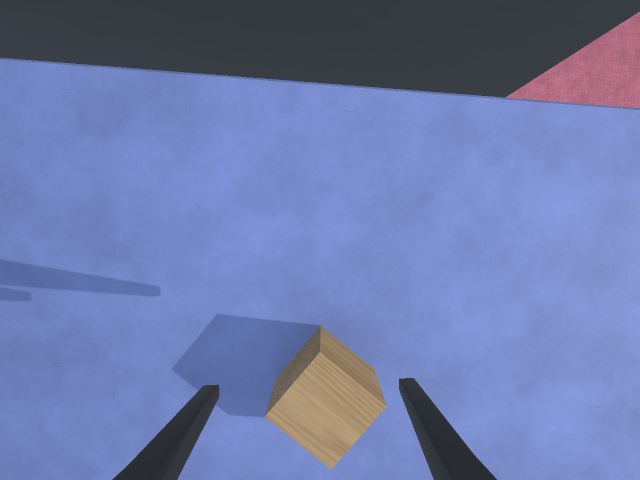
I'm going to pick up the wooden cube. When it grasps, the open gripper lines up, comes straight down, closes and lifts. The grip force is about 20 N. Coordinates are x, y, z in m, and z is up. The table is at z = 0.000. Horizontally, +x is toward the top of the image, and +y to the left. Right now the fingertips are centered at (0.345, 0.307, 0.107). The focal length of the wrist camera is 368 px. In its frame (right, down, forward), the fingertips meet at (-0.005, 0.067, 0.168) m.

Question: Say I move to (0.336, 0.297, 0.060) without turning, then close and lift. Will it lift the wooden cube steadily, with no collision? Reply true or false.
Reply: false
